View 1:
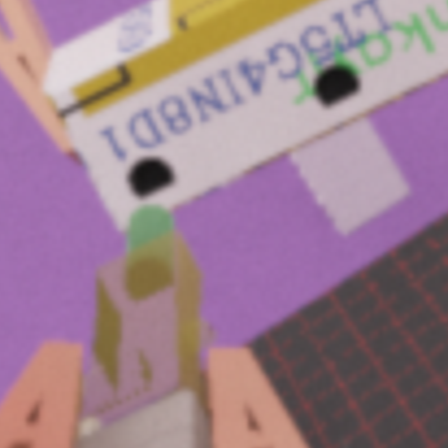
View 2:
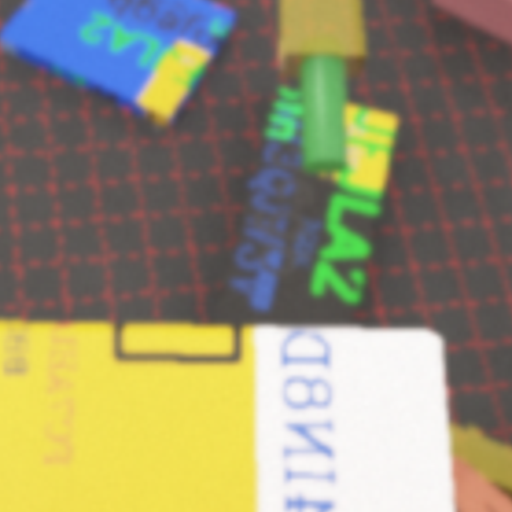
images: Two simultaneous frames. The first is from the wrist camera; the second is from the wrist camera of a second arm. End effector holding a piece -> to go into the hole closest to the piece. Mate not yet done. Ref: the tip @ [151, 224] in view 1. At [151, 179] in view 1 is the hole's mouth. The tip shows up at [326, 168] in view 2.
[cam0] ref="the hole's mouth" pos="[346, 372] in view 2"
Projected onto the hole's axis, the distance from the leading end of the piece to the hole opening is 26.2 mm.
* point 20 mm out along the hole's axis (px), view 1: [149, 230]
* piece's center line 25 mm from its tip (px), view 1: [147, 307]
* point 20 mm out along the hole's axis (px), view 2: [339, 220]
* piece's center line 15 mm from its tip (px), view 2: [322, 66]
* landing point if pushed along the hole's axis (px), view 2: [334, 366]
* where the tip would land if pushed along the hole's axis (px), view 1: [153, 157]
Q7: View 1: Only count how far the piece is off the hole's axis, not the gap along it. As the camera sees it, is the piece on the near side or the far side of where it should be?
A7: the near side
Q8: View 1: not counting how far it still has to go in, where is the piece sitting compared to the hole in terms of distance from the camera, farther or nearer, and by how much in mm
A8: nearer, 3.2 mm
